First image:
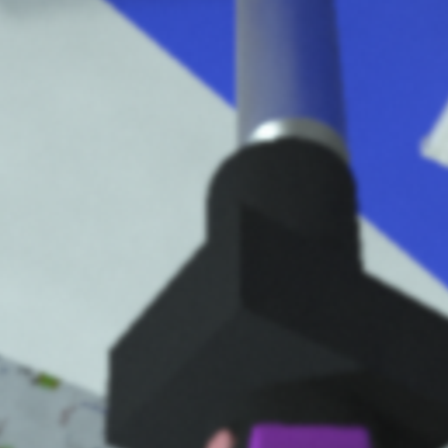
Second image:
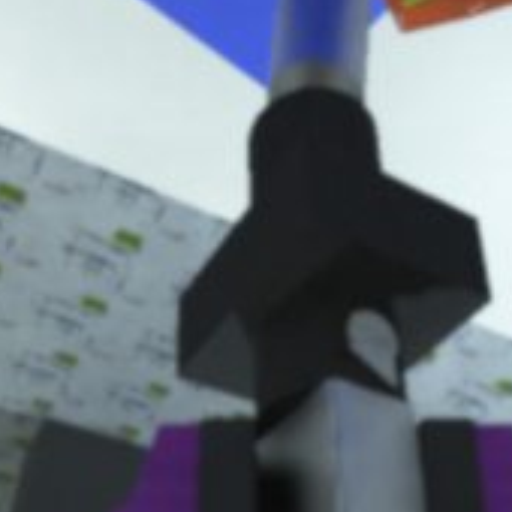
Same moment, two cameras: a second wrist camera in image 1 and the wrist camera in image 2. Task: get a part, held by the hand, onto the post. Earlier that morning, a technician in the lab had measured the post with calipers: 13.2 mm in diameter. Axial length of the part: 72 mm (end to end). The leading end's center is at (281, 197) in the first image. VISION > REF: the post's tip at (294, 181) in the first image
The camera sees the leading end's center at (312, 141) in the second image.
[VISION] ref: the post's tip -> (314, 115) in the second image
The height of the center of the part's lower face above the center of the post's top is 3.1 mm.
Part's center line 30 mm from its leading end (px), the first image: (290, 413)
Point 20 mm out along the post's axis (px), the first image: (300, 300)
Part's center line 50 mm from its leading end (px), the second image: (335, 472)
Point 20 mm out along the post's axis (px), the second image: (305, 230)
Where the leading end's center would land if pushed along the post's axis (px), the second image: (314, 124)
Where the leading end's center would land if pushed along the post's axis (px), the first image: (280, 180)

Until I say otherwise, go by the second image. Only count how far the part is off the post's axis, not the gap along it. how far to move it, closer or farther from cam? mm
closer, 1.6 mm

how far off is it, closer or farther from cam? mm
farther, 1.6 mm

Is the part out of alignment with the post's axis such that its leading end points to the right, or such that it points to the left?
Left

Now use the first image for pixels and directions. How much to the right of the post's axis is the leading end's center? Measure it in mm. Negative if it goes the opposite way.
-1.5
